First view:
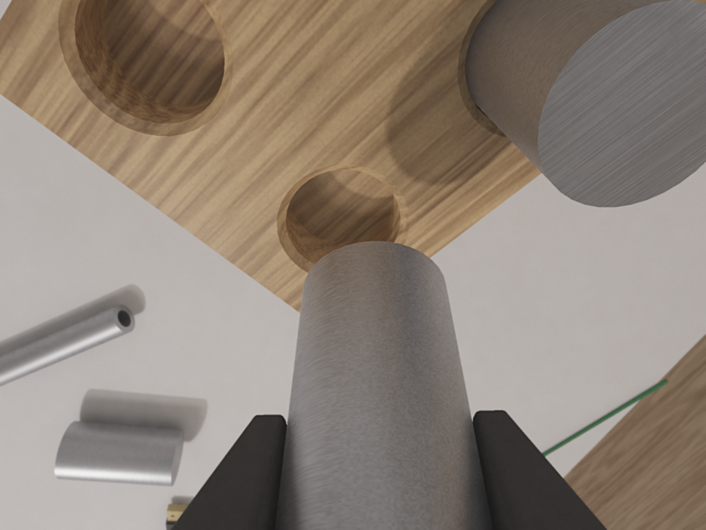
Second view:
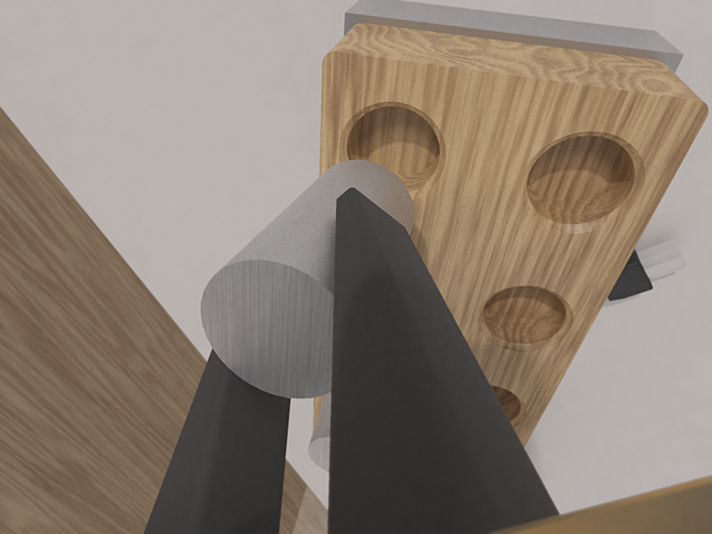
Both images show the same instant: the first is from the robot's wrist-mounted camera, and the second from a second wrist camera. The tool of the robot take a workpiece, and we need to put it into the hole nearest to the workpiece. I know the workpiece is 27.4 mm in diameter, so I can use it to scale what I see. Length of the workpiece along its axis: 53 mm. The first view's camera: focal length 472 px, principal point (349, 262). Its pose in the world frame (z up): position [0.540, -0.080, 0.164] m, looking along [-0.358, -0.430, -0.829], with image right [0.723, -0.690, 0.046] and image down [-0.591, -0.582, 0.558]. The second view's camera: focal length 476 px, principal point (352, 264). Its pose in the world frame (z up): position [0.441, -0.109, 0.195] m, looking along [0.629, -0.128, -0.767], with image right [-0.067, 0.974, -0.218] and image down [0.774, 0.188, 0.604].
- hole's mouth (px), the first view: (343, 227)
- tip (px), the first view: (374, 295)
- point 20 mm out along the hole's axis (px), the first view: (347, 276)
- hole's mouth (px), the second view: (391, 155)
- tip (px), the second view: (361, 212)
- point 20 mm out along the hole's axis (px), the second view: (379, 188)
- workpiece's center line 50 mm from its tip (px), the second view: (283, 323)
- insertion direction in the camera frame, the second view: [0.22, -0.60, 0.77]
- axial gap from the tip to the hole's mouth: 27.0 mm
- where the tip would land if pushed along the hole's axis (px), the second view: (379, 165)
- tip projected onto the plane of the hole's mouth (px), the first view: (364, 225)
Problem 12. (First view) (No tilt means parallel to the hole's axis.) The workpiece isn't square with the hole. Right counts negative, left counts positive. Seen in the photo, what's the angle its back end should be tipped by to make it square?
-4°
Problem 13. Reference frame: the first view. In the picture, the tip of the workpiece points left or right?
right
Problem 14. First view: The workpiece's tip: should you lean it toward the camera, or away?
away
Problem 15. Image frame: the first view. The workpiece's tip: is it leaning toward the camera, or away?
toward
